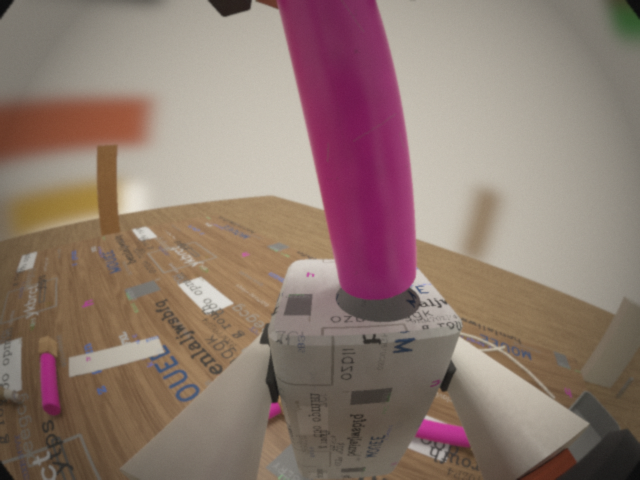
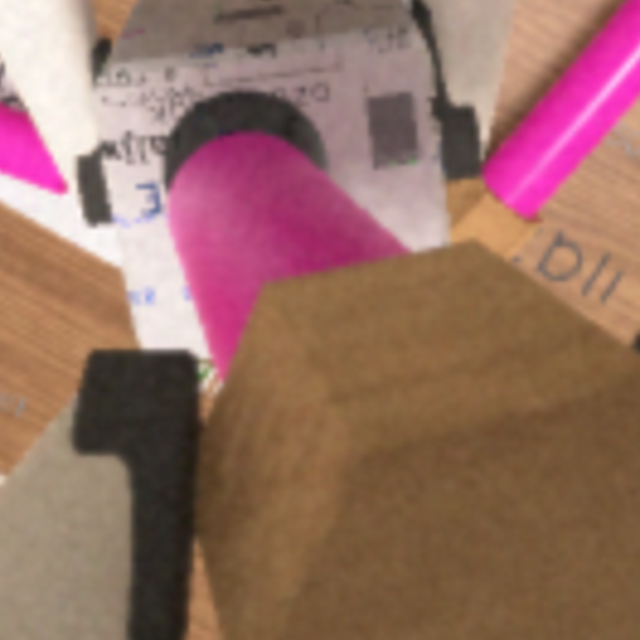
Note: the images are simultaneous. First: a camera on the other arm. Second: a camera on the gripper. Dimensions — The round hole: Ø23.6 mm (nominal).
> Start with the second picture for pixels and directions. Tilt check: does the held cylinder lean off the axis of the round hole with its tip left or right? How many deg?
9 deg left
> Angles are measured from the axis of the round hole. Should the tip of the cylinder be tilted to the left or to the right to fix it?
The tip should be tilted to the right.
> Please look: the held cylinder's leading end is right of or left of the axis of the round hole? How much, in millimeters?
0 mm
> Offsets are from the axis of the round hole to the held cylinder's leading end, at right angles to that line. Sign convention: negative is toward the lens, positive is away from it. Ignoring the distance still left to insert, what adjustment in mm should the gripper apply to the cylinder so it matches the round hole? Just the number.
-5
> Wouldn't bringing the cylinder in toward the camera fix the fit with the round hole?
Yes
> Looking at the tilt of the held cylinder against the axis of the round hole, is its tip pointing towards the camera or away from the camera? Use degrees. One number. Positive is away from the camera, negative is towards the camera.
+11
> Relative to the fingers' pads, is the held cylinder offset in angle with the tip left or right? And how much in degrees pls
9 deg left
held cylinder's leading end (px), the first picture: [377, 277]
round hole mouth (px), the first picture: [378, 297]
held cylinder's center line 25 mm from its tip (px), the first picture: [367, 191]
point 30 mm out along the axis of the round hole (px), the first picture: [384, 185]
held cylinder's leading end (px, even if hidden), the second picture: [245, 209]
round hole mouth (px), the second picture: [244, 168]
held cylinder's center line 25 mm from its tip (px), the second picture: [275, 254]
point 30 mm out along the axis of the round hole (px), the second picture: [239, 258]
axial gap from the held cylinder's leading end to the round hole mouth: 4 mm
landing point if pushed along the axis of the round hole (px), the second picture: [246, 198]
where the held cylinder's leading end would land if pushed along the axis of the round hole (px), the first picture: [376, 289]
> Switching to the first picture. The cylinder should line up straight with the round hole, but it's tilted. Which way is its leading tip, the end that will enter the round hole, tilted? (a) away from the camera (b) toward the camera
a
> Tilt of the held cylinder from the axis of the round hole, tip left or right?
right
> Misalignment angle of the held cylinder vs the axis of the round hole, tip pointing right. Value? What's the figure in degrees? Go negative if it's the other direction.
+8
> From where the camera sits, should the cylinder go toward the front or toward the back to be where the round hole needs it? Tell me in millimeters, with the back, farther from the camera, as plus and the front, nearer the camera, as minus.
-5 mm
